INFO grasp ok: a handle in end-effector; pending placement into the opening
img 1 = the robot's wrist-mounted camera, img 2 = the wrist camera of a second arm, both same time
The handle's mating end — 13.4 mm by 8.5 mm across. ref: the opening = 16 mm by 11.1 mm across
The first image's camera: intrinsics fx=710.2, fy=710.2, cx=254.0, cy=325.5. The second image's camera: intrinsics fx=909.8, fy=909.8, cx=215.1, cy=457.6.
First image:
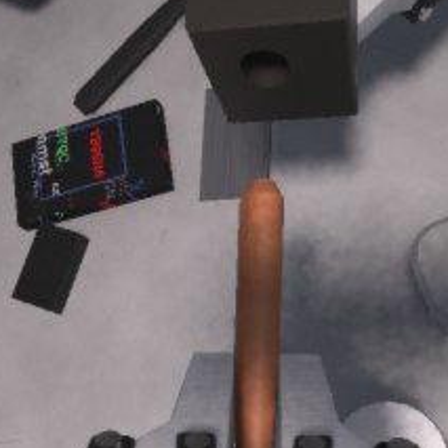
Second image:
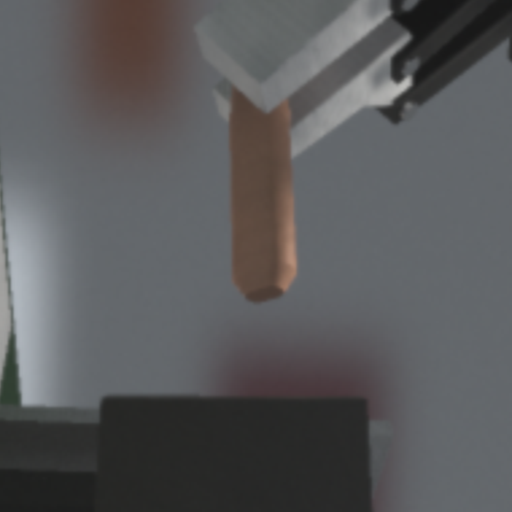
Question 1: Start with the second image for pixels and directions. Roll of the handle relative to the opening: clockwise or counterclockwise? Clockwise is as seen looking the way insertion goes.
clockwise
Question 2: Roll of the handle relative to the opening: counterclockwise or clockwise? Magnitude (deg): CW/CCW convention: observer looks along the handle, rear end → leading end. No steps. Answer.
30° clockwise
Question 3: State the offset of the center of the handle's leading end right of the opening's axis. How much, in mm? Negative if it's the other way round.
+1.6
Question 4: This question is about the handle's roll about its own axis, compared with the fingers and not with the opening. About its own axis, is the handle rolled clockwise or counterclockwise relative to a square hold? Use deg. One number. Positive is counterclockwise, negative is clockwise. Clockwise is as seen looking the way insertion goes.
-19
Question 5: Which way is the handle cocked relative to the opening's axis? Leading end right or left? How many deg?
1° right
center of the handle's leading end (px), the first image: (261, 185)
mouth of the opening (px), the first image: (265, 69)
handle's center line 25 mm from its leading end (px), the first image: (258, 292)
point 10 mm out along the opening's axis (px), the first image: (264, 108)
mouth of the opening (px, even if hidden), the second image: (256, 436)
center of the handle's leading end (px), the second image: (264, 294)
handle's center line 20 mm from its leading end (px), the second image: (261, 208)
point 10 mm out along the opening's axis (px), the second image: (256, 387)
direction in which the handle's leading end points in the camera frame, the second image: [0.01, 0.94, -0.33]
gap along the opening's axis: 29.8 mm
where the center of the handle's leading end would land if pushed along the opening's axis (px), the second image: (265, 436)
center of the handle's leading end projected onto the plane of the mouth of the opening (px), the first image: (264, 65)
